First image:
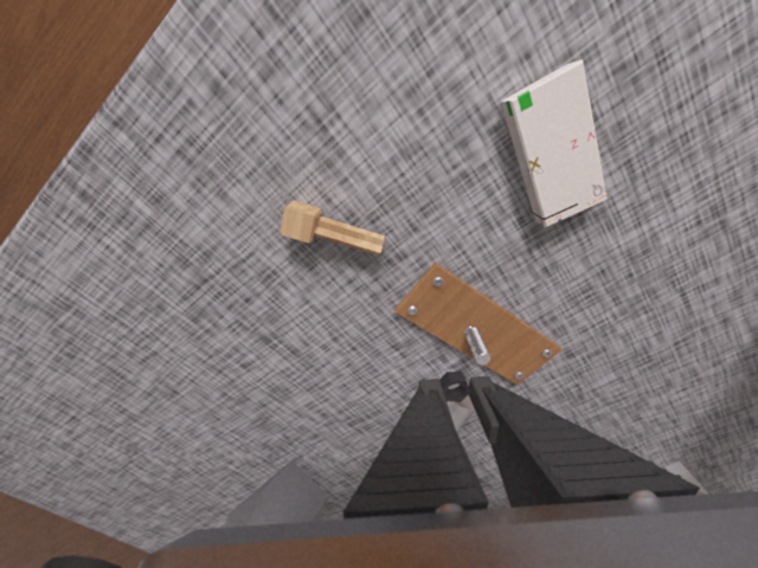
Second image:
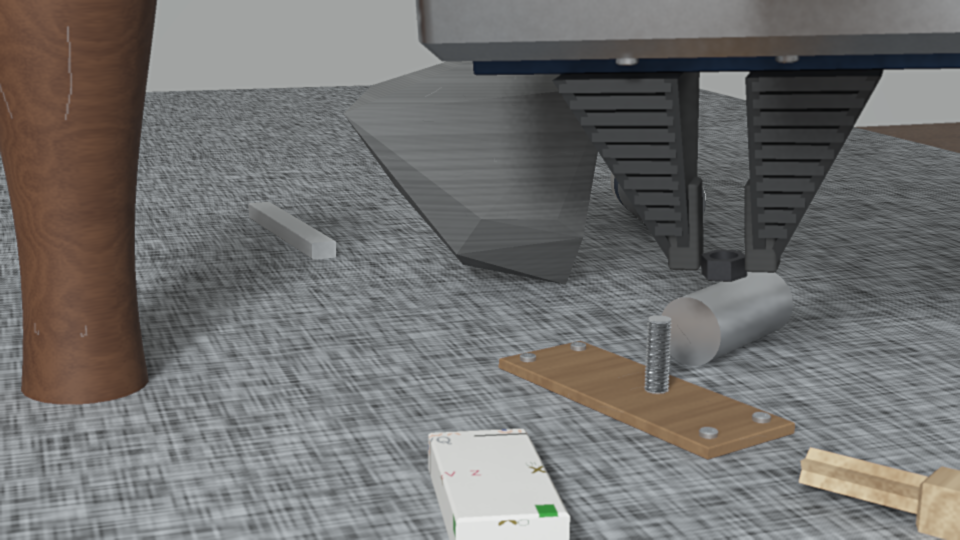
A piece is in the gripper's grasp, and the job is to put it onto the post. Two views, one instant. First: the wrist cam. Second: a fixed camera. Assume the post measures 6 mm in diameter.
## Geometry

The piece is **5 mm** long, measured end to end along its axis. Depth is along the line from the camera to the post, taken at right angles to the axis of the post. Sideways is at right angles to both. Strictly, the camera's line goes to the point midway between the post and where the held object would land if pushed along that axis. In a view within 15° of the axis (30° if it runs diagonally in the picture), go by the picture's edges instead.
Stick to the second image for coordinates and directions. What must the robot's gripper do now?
Tilt the piece's rear end 4° to the right and 3° further from the camera, pivoting on its leading end. Shift the piece 14.9 mm to the left and 3.4 mm further from the camera. Then guide it straight on.
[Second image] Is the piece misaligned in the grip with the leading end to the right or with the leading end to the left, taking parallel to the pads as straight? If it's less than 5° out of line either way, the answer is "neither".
neither
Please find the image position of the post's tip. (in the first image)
[483, 359]
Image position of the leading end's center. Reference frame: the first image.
[451, 381]
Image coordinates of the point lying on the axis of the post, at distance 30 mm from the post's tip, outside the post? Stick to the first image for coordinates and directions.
[511, 425]
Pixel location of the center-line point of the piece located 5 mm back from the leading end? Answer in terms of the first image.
[455, 391]
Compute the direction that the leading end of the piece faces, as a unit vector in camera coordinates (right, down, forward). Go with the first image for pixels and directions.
[-0.05, -0.41, 0.91]
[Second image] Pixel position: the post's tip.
[659, 318]
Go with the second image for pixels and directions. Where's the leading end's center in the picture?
[724, 275]
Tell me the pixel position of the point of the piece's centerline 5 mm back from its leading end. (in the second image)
[723, 255]
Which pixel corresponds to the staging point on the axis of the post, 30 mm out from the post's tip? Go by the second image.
[664, 198]
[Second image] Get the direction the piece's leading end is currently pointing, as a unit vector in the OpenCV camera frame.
[0.06, 0.96, 0.29]
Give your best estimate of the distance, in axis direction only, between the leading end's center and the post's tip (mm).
12.4
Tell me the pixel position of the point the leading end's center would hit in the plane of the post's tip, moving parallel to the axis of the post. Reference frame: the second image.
[721, 325]
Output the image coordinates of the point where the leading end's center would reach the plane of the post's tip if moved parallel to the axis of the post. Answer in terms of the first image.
[445, 358]
